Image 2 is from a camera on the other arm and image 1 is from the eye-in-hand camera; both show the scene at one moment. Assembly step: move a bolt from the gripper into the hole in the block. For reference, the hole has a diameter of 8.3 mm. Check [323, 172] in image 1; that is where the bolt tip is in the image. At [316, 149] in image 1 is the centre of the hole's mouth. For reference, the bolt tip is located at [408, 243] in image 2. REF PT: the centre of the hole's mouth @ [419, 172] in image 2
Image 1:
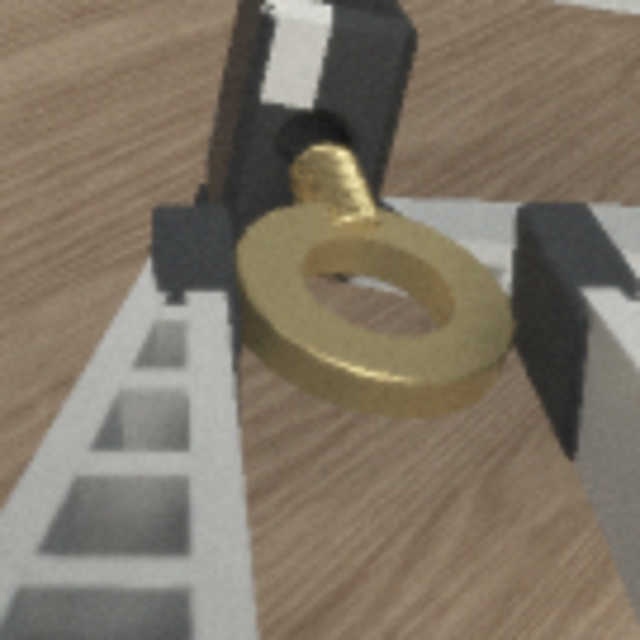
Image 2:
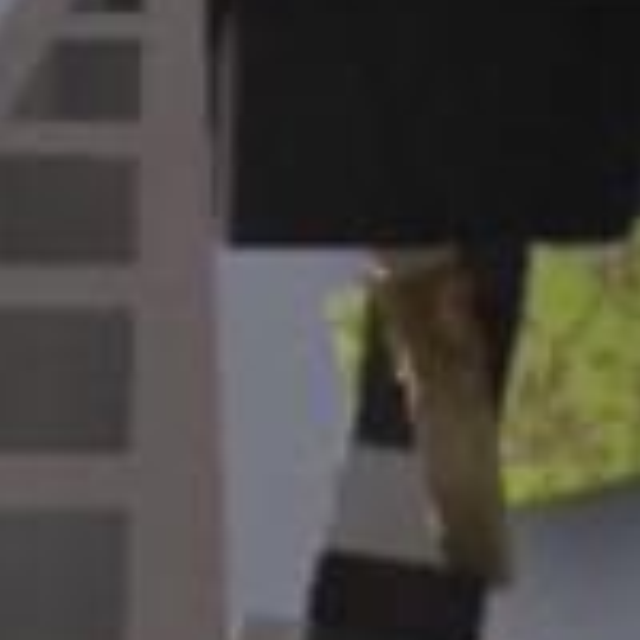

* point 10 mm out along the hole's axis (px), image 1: [323, 174]
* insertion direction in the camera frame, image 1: [0.01, -0.32, 0.95]
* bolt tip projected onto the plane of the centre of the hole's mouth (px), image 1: [316, 148]

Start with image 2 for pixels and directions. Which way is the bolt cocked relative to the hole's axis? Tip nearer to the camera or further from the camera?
further

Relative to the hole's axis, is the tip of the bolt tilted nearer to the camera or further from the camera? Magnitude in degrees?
8° further
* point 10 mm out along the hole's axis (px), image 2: [409, 248]
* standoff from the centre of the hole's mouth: 9.3 mm

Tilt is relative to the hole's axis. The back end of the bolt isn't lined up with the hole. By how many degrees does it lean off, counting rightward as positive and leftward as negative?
+17°
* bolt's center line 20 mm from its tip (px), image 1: [363, 280]
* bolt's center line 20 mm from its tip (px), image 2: [451, 404]
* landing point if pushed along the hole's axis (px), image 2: [417, 172]

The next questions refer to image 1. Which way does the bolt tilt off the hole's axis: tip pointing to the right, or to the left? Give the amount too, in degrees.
3° left

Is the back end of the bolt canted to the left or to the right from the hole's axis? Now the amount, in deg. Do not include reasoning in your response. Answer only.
3° right
